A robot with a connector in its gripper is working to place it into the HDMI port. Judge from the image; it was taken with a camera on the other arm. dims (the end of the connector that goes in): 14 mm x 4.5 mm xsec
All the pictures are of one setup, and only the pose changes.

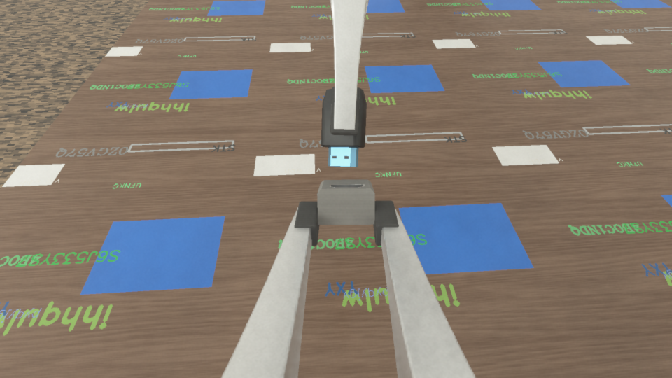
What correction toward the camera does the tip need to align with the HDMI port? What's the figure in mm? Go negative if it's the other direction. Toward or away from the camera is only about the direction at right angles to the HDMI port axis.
6
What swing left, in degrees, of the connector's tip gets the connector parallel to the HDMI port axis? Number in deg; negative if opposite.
-2.7
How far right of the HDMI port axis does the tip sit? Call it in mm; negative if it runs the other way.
-2
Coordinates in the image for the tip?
[342, 166]

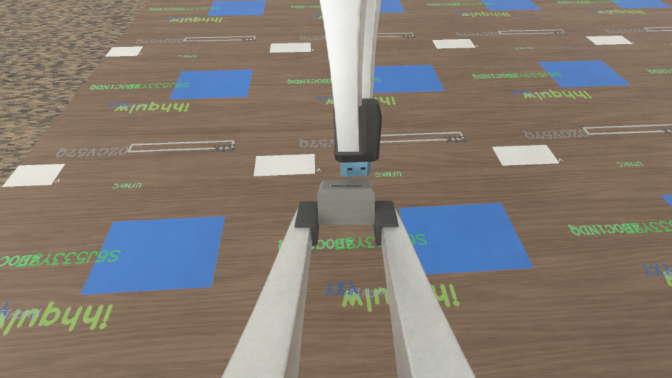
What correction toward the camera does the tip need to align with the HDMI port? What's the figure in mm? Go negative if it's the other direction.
8
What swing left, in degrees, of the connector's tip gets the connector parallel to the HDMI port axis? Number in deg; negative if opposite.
-2.0
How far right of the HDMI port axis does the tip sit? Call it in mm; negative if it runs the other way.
4
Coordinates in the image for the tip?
[355, 174]

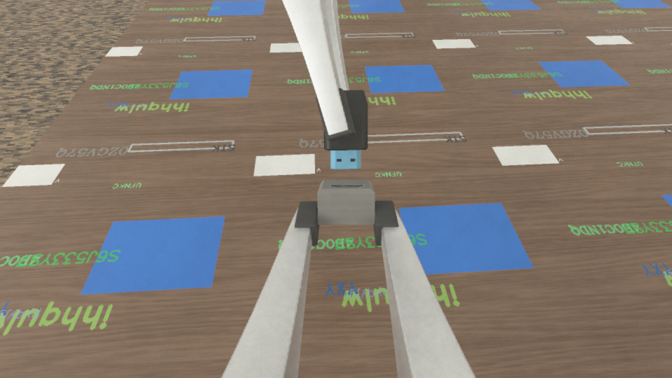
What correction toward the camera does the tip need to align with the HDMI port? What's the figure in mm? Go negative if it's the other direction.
6
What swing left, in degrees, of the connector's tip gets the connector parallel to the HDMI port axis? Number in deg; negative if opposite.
0.0
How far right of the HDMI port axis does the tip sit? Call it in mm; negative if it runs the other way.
-1
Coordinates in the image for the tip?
[345, 168]

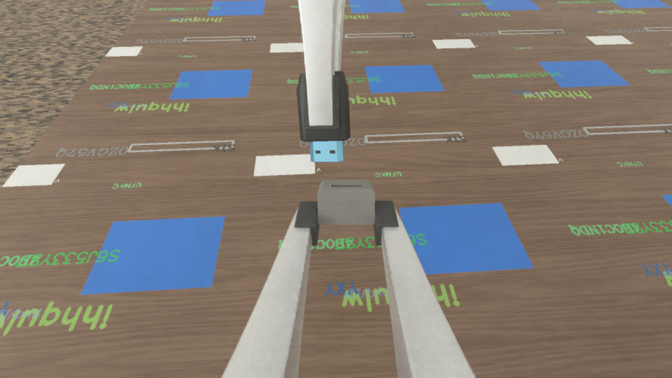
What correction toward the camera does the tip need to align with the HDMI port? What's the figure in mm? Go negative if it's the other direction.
-9
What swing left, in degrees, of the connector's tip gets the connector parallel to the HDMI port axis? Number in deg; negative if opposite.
2.1
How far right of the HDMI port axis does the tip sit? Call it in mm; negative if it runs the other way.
-9
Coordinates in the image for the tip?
[327, 161]

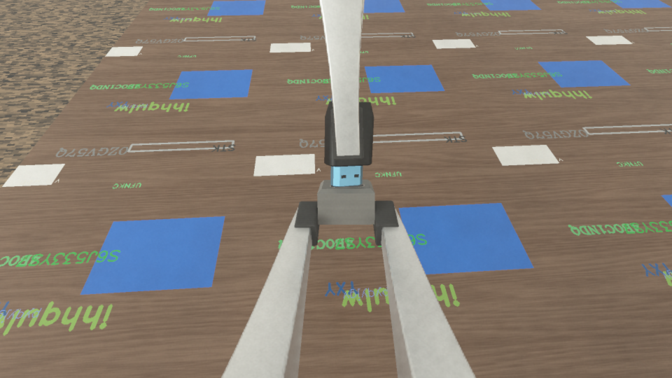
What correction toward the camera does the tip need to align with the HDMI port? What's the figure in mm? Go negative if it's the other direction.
-6
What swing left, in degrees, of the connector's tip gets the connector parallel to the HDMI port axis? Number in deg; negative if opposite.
-2.3
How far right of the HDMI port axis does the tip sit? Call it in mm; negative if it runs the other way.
0
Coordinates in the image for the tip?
[347, 185]

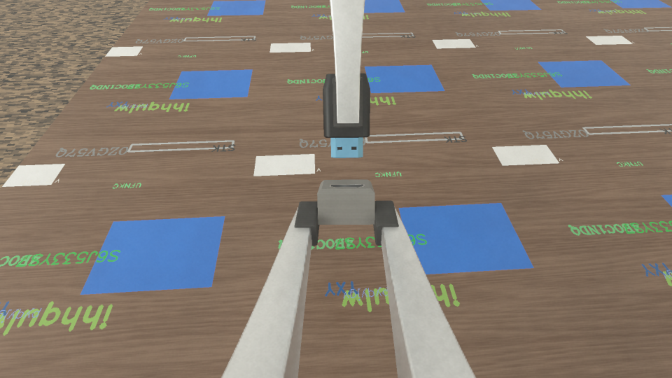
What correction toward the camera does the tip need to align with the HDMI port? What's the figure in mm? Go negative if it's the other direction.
0
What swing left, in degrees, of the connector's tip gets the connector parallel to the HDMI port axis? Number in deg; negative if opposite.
0.0
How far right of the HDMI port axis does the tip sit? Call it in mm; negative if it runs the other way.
0
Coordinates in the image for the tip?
[346, 157]
